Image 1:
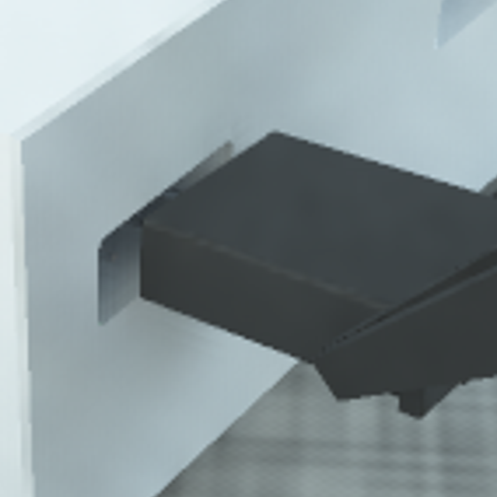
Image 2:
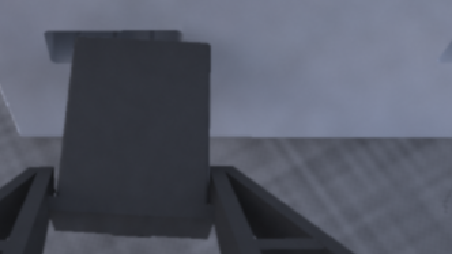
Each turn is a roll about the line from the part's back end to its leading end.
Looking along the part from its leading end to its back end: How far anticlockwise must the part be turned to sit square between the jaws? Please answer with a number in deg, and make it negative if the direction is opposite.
0

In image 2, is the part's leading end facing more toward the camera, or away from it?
Away
